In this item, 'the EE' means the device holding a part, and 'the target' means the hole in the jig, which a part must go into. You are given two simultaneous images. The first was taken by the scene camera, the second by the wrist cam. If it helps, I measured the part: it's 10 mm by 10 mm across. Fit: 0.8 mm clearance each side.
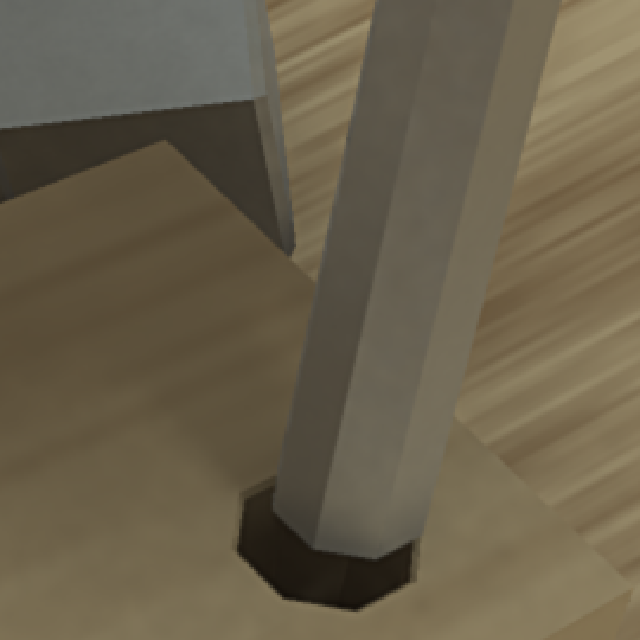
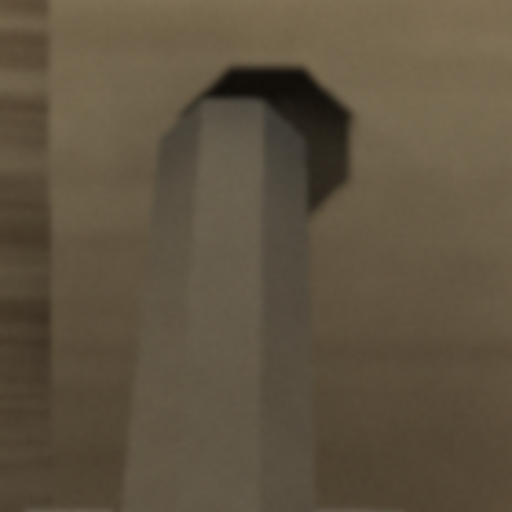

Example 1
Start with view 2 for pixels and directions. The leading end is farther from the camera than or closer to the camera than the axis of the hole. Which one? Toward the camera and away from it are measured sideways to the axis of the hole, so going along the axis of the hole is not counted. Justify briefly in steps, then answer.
View 2: leading end at [232, 167], hole at [266, 147]
View 1: leading end at [350, 500], hole at [327, 536]
Let g be the gap along the axis, d the offset away from view 2's camera, and s the offset to the right in view 2
s ≈ -2.4 mm
In view 2 it looks 1.2 mm out along the axis: 0.36 g + 0.93 d + 0.02 s = 1.2
In view 1 it looks 2.7 mm out along the axis: 0.68 g + 0.45 d - 0.58 s = 2.7
Solving: g = 1.4 mm, d = 0.8 mm
Answer: Farther
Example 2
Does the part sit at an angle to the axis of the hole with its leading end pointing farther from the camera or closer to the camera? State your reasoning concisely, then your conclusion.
If it were straight, the part would be seen about 22° from end-on
It's seen about 24° from end-on
Its rear end leans 24 - 22 = 2° farther from the camera, so its leading end points closer to the camera
Answer: Closer
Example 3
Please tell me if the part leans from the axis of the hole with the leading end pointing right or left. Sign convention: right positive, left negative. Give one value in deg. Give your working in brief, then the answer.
Leading end at [232, 167]
30 mm back along its center line: [224, 376]
If it were straight, that would be at [233, 358]
The difference has a component of 9.0 px left
At about 17.17 px/mm, that's 9.0 / 17.17 = 0.5 mm
Its rear end leans asin(0.5 / 30) = 1° that way, so its leading end points right
Answer: 1
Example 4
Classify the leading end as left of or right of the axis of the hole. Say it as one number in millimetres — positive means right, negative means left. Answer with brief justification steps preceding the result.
Leading end at [232, 167], hole at [266, 147]
Gap along the axis ≈ 1.4 mm
Pushed straight in, it lands at [232, 159]
Its miss has a component of 34.7 px left
Scale that way ≈ 14.41 px/mm
Offset = 34.7 / 14.41 = 2.4 mm
Answer: -2.4
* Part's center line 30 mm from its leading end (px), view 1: [431, 151]
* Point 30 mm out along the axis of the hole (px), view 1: [413, 203]
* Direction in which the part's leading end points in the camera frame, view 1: [-0.25, 0.70, 0.67]
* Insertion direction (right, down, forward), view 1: [-0.27, 0.67, 0.70]
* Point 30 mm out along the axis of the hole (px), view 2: [273, 334]
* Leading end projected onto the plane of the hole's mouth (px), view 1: [346, 514]
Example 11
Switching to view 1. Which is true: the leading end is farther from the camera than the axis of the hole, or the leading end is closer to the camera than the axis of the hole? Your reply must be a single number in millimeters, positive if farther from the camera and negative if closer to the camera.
2.4
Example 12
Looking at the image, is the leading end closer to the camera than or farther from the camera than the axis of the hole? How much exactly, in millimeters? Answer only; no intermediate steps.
Farther, 2.4 mm
